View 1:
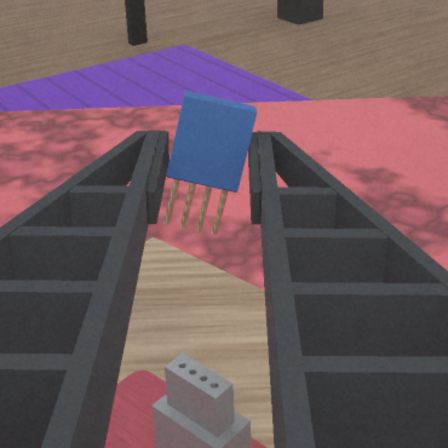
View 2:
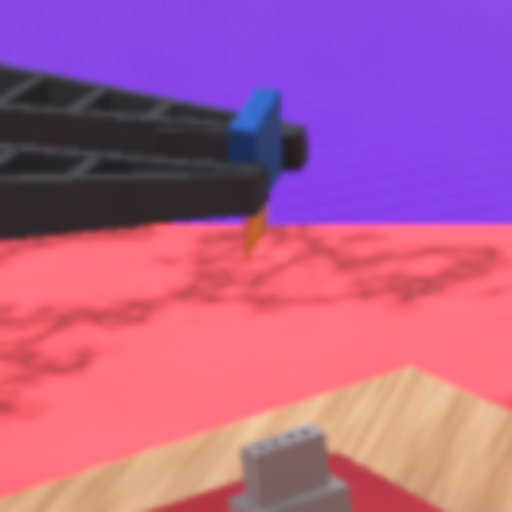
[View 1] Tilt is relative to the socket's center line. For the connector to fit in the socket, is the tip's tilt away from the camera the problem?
No

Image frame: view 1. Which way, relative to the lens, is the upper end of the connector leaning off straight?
Away from the lens

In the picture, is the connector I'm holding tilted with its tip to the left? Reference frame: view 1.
Yes

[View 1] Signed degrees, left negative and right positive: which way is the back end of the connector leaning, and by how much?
+16°

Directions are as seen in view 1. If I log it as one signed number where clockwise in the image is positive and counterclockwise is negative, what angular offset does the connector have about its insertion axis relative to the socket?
-41°

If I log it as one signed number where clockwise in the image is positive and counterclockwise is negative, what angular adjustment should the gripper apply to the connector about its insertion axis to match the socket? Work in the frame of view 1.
41°

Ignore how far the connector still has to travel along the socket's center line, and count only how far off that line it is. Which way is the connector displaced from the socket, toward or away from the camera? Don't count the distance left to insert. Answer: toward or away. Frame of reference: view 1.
toward

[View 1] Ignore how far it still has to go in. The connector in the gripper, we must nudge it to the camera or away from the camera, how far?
Away from the camera, 1 mm.
